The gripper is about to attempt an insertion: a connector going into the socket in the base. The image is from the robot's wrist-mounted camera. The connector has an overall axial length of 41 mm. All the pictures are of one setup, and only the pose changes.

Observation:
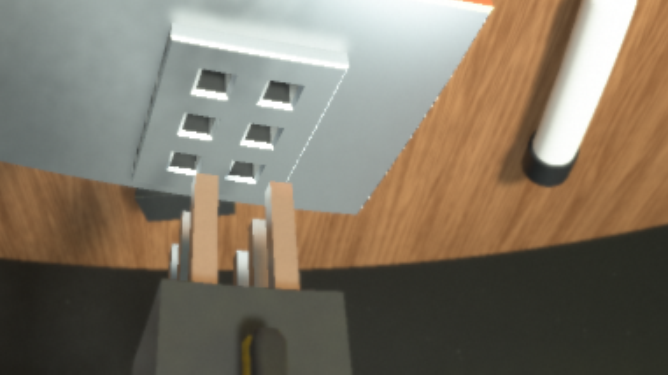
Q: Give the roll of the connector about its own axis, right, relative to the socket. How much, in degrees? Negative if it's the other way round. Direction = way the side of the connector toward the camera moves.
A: -2
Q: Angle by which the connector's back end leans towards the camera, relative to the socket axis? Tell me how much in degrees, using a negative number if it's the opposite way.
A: 0
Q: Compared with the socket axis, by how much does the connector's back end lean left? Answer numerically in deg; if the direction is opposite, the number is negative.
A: 0
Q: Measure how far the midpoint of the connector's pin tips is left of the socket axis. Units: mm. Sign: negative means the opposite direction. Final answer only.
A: 0.8
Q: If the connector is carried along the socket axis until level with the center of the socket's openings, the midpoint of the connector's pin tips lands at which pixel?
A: (226, 144)
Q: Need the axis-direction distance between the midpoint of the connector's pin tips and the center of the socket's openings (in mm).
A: 17.2

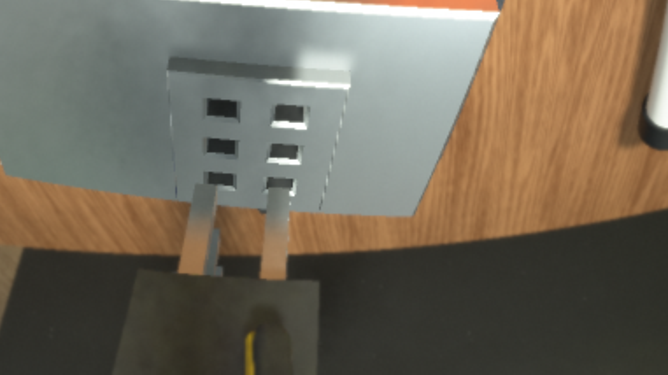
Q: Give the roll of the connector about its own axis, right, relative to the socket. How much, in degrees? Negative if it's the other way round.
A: -4
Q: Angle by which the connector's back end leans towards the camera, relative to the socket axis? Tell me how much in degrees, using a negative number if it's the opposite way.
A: 10
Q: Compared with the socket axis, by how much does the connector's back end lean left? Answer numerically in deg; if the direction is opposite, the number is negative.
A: 1
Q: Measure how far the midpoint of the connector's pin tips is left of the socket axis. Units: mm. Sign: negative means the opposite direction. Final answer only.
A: 0.0
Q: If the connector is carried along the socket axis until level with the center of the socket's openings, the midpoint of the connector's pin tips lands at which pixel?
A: (251, 160)
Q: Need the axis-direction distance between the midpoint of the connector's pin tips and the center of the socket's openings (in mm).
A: 16.6

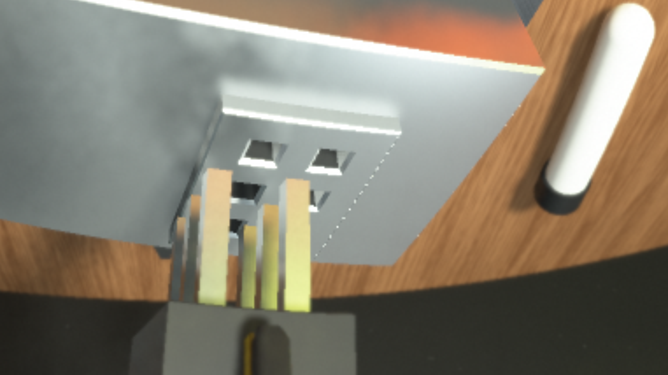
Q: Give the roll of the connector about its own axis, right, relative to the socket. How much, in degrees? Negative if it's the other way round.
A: 0
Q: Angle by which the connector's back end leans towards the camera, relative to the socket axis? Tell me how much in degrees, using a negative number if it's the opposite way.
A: -13
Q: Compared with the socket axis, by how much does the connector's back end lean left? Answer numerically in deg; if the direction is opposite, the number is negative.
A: 5
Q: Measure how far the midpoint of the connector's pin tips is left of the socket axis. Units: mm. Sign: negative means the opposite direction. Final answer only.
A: 6.9
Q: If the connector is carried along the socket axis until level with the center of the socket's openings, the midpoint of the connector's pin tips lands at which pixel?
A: (234, 172)
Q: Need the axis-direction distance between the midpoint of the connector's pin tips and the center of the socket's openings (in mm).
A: 6.7

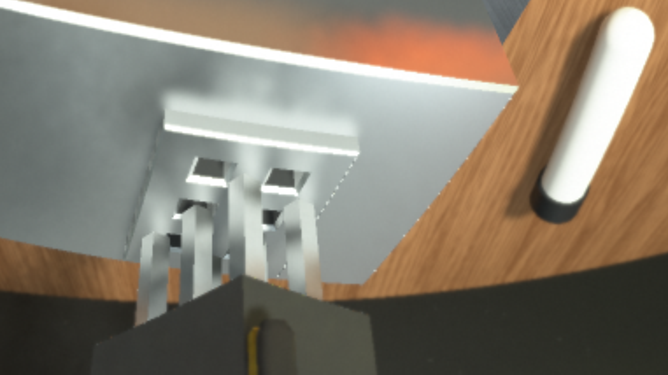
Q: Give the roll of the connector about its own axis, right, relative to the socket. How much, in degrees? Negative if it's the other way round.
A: 26
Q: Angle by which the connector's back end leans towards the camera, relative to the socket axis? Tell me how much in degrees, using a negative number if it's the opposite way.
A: 0
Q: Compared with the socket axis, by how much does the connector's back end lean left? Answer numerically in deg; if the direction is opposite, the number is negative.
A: 0
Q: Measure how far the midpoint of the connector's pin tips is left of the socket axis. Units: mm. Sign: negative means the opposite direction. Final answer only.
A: 0.8
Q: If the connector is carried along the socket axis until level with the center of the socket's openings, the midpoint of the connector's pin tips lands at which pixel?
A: (225, 223)
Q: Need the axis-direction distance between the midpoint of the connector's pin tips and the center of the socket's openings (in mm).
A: 0.2

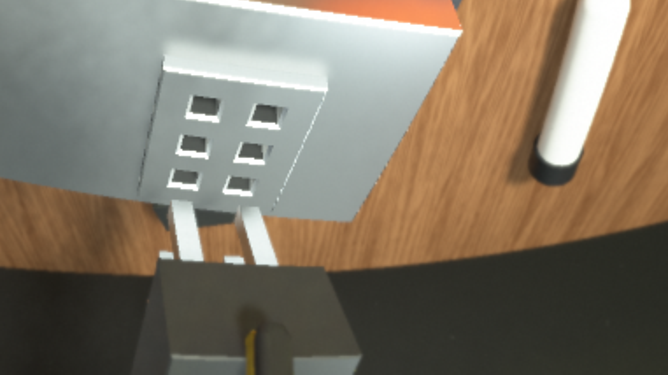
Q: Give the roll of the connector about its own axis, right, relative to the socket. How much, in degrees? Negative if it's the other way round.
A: 3
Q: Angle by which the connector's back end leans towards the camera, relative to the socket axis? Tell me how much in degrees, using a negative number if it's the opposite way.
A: 20
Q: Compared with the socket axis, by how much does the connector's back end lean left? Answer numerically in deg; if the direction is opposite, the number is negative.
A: -9
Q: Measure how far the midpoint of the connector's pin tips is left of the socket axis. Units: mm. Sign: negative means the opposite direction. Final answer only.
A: 4.3
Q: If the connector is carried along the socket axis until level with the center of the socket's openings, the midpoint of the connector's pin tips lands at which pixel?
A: (202, 160)
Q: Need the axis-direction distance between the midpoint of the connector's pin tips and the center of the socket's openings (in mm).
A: 24.0

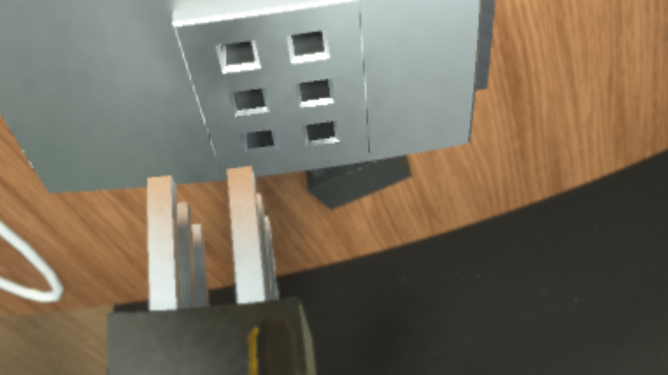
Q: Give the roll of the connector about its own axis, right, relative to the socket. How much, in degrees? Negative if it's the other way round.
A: 1
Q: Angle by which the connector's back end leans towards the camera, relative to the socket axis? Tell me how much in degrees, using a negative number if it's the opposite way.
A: -13
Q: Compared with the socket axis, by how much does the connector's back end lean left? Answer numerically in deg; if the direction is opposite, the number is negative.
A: -3
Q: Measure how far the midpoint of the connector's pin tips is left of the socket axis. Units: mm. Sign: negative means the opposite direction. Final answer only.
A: 12.3
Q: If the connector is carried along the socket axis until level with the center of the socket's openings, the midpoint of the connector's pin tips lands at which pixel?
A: (215, 110)
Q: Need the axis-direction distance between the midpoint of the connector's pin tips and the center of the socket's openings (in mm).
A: 20.5

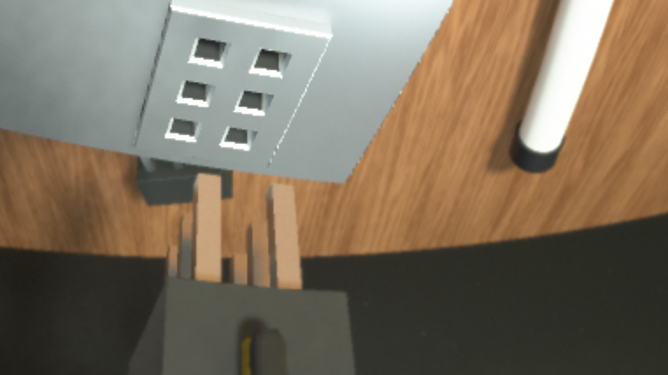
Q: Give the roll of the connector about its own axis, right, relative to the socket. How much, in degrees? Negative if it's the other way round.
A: 0
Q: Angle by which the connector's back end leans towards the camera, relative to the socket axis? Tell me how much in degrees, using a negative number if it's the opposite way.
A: 0
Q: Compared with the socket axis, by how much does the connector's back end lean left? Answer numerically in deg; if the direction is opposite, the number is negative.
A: 0
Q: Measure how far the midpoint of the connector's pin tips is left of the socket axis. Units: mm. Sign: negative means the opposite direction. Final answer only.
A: 0.0
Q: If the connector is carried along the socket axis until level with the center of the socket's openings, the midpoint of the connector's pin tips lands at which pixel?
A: (225, 98)
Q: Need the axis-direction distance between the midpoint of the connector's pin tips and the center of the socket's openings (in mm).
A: 29.6

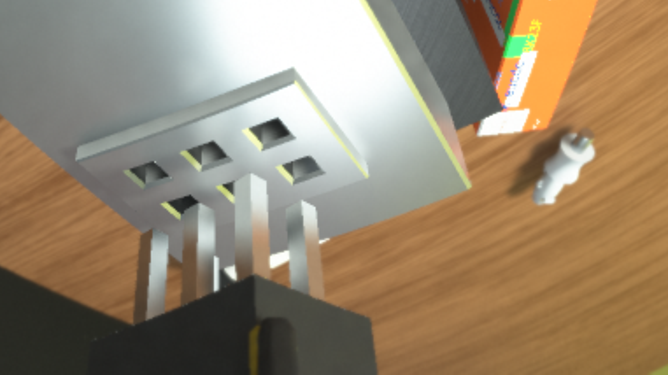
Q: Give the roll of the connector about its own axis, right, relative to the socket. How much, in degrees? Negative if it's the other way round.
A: -16
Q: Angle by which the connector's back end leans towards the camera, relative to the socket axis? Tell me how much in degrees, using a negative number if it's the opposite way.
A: 0
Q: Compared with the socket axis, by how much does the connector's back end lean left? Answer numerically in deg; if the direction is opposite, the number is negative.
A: 0
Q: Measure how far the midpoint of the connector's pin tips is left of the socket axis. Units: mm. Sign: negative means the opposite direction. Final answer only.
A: -0.2
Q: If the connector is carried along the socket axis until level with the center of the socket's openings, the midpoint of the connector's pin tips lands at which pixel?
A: (225, 187)
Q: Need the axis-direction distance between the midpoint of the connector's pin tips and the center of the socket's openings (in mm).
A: 7.8
